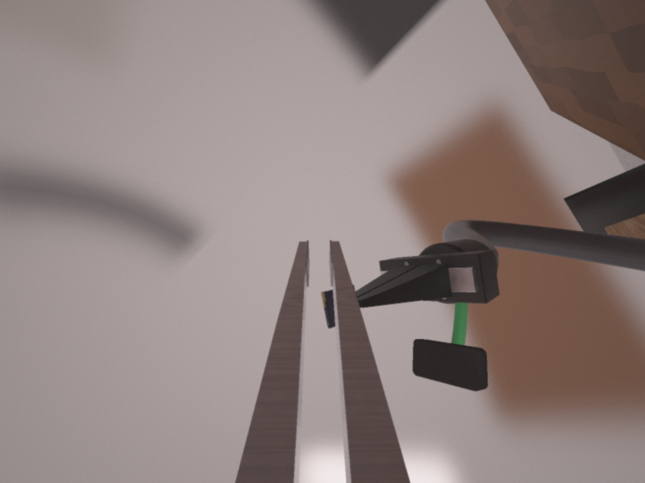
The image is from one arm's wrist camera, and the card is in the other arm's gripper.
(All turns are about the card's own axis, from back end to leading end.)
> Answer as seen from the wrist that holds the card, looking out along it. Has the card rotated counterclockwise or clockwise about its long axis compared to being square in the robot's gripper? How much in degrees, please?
7° clockwise
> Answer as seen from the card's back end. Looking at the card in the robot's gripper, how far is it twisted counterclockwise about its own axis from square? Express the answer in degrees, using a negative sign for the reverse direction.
-7
